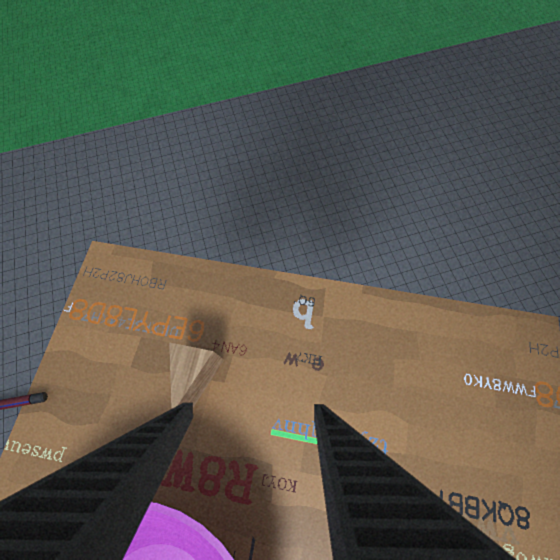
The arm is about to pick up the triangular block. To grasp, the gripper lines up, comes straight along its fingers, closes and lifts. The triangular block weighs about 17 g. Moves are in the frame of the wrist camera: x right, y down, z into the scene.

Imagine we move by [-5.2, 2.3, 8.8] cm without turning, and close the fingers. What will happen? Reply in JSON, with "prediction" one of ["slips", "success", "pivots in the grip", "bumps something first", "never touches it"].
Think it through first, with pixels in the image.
Open fingertips: [147, 393] and [218, 394]
Their height above the table: 4.6 cm
Way in: clear.
Between the pads: nothing. They close 0.3 cm short of it.
Answer: {"prediction": "never touches it"}
